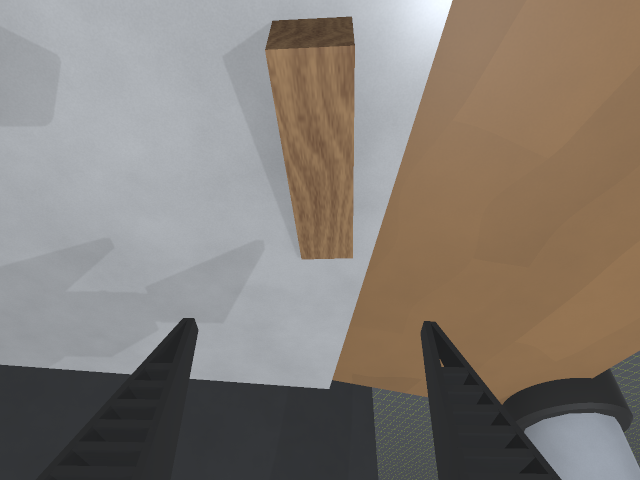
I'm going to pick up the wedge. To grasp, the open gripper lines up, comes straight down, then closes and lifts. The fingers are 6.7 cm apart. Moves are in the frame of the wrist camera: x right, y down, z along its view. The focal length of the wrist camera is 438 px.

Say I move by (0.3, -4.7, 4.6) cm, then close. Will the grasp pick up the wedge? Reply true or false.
false

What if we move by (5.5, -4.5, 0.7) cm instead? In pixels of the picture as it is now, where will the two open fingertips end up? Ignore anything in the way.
(376, 177) and (591, 179)

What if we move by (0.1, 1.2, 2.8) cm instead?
(221, 340) and (407, 343)

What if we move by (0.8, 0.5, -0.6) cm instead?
(219, 346) and (456, 349)

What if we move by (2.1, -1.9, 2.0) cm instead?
(272, 256) and (468, 258)
